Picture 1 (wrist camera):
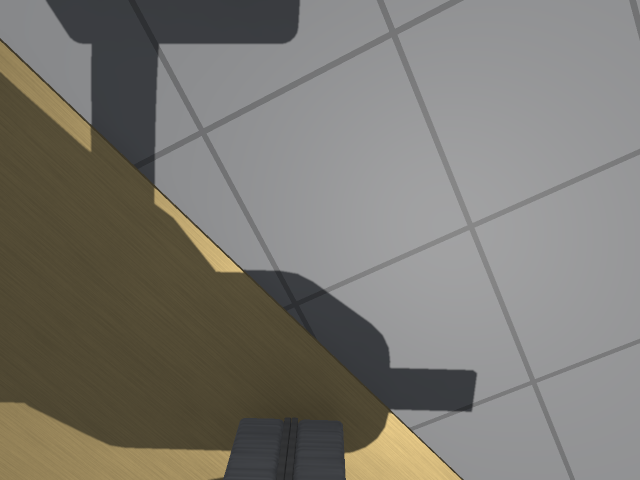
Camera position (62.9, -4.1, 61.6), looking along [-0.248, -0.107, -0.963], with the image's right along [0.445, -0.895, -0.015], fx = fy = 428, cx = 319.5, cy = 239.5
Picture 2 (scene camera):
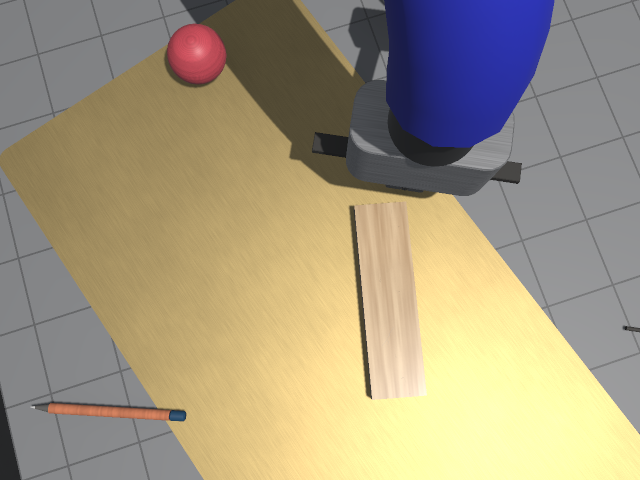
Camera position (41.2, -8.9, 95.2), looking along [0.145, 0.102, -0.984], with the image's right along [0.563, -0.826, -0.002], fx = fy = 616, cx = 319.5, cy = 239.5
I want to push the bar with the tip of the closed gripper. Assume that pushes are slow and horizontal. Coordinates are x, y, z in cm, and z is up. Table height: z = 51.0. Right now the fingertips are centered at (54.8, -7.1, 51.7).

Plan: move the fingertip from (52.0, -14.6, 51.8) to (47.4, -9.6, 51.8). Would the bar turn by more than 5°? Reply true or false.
true
